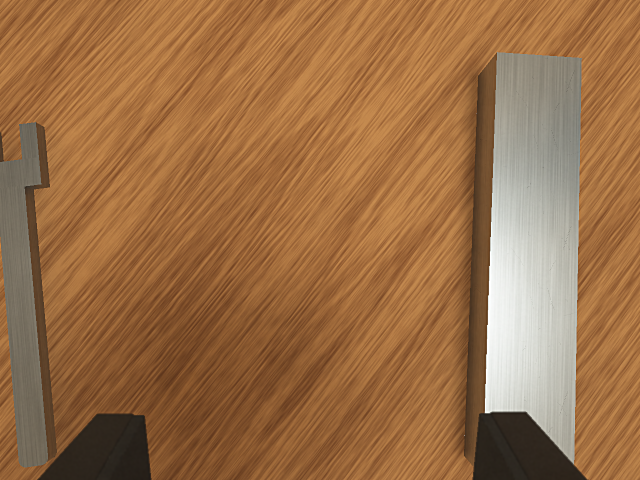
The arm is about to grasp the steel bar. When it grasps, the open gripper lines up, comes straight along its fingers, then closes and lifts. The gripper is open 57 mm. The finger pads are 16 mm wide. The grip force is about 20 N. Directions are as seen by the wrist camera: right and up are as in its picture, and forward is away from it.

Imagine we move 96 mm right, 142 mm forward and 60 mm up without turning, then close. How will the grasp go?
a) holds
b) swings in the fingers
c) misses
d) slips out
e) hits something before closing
b
